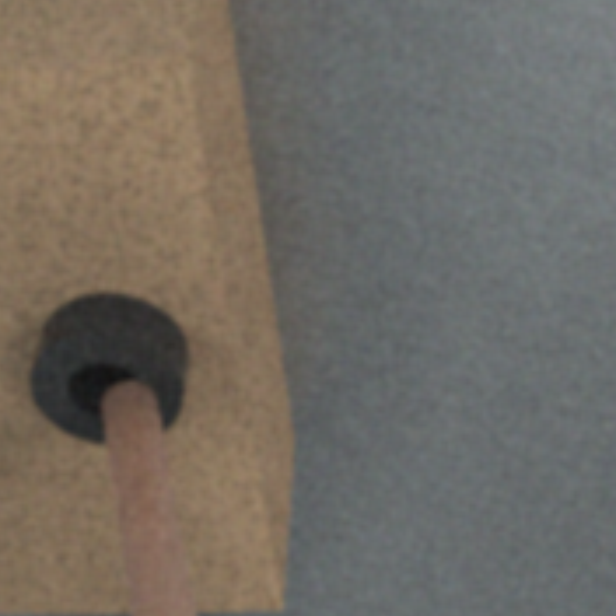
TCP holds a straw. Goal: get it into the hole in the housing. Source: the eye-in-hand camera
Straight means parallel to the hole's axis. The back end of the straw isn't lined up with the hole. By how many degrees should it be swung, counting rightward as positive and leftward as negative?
-12°

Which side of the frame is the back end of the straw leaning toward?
Right

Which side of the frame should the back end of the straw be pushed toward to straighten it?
Left

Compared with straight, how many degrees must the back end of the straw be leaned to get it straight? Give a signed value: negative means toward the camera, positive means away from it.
+7°

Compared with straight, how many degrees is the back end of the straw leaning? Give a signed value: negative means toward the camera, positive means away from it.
-7°

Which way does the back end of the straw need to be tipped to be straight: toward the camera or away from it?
The back end needs to be tipped away from the camera.

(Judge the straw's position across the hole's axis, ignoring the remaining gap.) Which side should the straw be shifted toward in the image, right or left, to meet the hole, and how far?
Left, 3.1 mm

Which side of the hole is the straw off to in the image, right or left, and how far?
Right, 3.1 mm

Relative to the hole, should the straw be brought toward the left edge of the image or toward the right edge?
It should be brought toward the left edge.
